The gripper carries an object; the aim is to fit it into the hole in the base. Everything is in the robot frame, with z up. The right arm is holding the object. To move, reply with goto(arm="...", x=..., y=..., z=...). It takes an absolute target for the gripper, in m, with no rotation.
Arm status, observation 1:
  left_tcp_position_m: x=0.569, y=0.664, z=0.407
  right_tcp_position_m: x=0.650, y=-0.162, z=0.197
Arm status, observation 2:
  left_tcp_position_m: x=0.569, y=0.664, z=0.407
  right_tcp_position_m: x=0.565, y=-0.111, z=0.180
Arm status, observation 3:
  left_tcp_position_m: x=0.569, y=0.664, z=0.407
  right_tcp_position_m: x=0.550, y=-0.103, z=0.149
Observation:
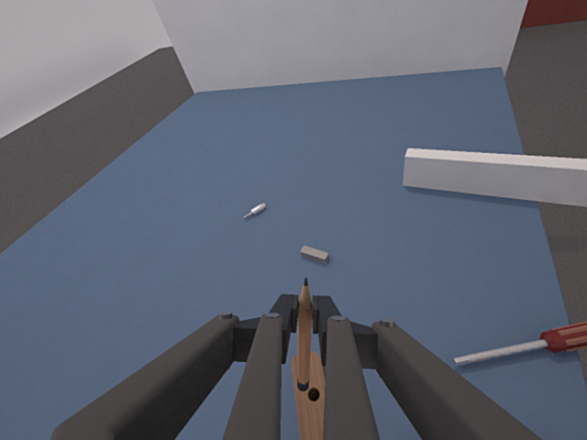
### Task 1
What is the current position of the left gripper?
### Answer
x=0.569, y=0.664, z=0.407
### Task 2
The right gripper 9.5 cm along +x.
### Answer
goto(arm="right", x=0.645, y=-0.103, z=0.149)
